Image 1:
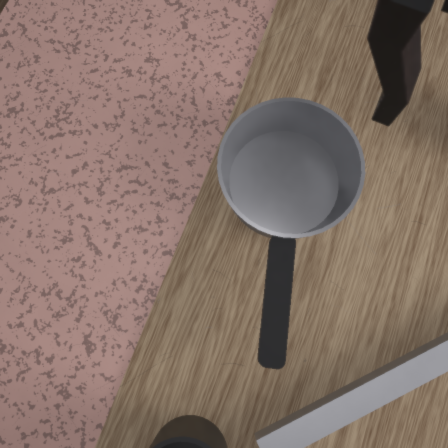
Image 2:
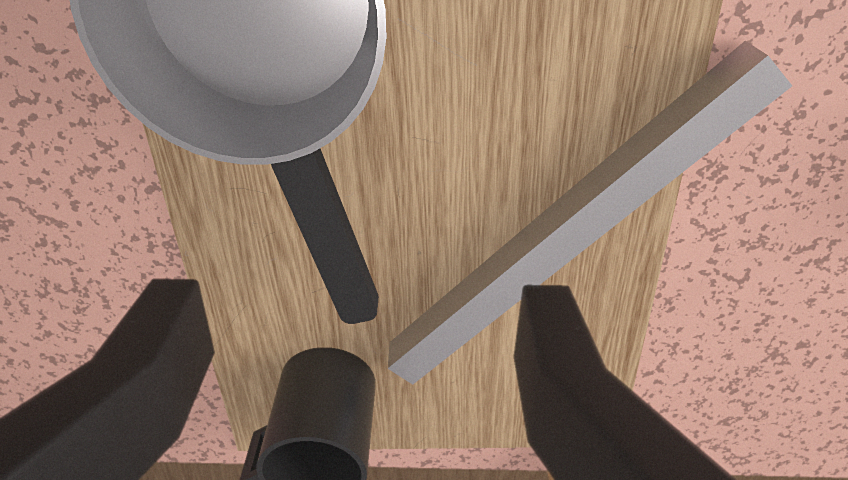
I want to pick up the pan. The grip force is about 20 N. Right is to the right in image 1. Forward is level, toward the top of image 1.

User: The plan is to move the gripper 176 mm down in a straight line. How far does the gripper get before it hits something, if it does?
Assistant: All the way
